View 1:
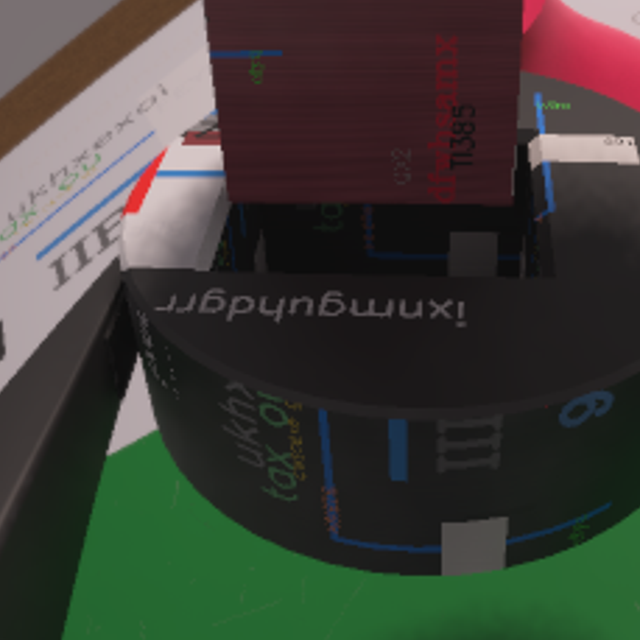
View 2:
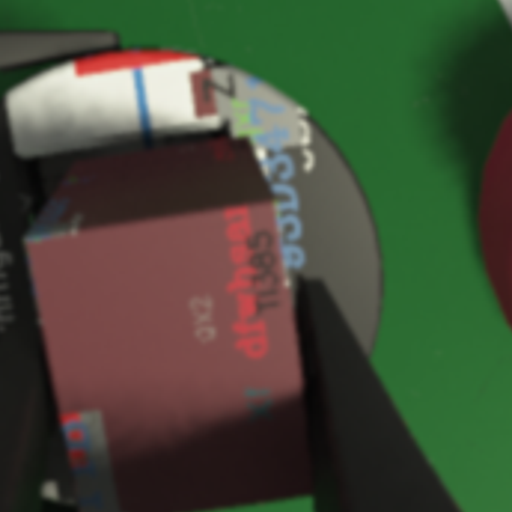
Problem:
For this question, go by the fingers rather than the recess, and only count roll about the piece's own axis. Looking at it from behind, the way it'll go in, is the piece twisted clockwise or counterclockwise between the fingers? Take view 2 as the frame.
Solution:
counterclockwise
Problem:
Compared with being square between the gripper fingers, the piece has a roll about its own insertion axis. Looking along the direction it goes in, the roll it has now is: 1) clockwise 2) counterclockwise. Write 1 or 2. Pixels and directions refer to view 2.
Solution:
2
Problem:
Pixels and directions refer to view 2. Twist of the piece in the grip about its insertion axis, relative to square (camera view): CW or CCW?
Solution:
CCW
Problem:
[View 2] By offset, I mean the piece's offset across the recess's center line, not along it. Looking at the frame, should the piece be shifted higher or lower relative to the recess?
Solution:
Lower
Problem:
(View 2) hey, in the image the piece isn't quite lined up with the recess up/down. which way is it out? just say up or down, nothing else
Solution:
up
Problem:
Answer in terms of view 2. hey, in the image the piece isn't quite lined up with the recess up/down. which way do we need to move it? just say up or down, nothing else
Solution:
down
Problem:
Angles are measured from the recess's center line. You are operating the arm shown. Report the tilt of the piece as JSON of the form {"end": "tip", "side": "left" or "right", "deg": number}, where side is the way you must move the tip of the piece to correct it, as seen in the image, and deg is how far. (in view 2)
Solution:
{"end": "tip", "side": "left", "deg": 3}
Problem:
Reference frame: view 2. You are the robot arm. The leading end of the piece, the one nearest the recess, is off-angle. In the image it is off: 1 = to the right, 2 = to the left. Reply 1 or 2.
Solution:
1
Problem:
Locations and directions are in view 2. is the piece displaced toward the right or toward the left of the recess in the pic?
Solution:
toward the right
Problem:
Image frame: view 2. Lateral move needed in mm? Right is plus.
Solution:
-7.0 mm
